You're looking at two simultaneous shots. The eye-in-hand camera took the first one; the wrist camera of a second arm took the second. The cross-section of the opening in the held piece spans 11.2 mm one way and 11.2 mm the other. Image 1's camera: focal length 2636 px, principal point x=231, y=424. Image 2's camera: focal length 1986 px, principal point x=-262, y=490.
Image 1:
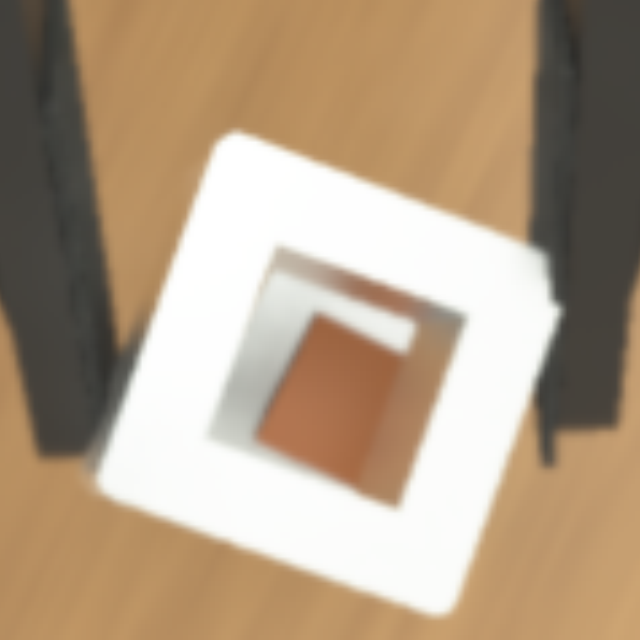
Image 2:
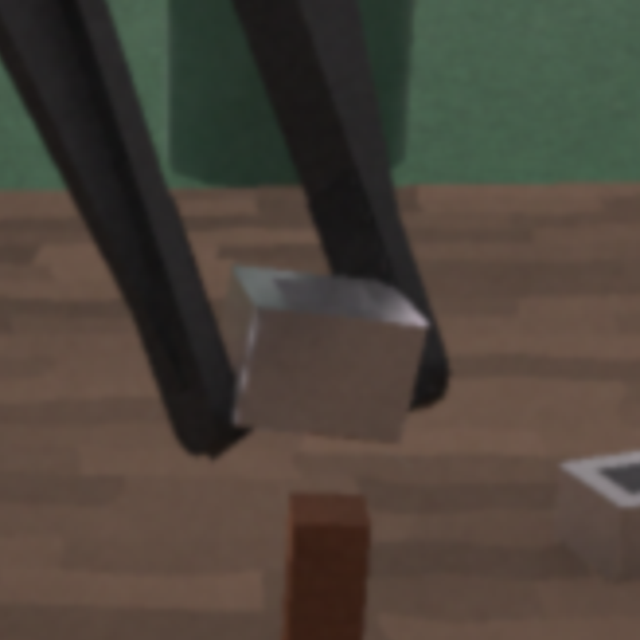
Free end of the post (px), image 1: x=351, y=408
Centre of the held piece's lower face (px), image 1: x=293, y=381
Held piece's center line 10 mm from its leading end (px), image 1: x=322, y=377
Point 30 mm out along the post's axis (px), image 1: x=357, y=412
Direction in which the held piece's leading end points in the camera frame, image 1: [-0.13, 0.00, 0.99]
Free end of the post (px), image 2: x=329, y=509
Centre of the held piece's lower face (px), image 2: x=302, y=410
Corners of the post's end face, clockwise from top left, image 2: x=288, y=493, x=364, y=494, x=371, y=525, x=293, y=524
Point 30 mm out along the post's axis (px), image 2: x=342, y=278
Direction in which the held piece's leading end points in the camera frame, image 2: [-0.09, 0.93, 0.35]
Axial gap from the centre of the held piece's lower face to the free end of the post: 13.2 mm
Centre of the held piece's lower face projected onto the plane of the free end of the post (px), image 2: x=297, y=508
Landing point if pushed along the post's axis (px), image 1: x=296, y=381
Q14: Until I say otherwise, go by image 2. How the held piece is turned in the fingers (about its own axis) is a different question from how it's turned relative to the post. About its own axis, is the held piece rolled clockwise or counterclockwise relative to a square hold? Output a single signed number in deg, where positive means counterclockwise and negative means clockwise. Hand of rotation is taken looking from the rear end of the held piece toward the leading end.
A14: -23
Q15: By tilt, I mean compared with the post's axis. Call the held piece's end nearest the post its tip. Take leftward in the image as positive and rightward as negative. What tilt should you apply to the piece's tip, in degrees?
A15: -8°
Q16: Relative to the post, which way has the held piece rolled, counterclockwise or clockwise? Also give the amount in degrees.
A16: Counterclockwise, 6 degrees
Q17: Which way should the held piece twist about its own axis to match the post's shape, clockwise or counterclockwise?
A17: Clockwise
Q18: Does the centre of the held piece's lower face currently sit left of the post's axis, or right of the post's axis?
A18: Left
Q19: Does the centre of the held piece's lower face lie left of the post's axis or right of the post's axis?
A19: Left
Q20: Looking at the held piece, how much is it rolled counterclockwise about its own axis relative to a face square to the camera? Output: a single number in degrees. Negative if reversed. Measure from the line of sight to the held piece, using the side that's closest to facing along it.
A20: +13
